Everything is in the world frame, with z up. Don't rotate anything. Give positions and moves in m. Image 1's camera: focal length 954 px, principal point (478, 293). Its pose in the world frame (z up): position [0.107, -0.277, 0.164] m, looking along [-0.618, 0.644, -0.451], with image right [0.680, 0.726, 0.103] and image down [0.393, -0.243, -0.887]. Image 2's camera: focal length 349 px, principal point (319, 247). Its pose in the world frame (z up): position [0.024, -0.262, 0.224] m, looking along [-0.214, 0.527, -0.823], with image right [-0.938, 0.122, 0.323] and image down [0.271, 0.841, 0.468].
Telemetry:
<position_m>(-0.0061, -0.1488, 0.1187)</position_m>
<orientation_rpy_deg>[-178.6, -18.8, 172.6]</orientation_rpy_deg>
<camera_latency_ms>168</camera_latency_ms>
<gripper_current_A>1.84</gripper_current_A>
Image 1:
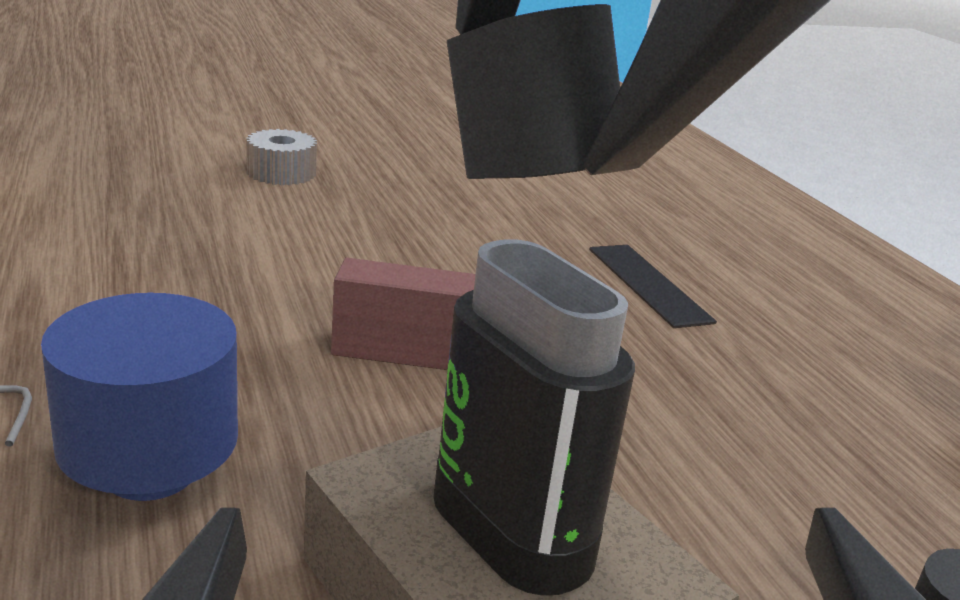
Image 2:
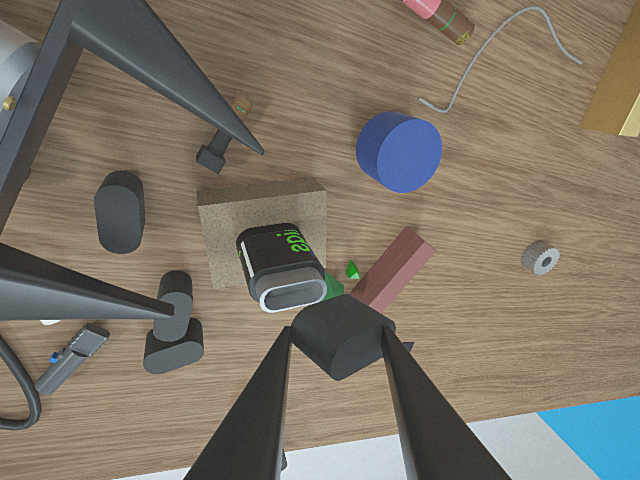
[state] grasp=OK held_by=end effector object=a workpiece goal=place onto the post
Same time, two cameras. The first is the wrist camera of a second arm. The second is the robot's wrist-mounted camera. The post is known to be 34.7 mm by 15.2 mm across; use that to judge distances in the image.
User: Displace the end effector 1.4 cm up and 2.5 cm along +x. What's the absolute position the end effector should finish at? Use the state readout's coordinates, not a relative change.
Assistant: (0.0189, -0.1488, 0.1327)
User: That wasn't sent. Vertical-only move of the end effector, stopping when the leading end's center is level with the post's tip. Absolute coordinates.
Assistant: (-0.0061, -0.1488, 0.1012)
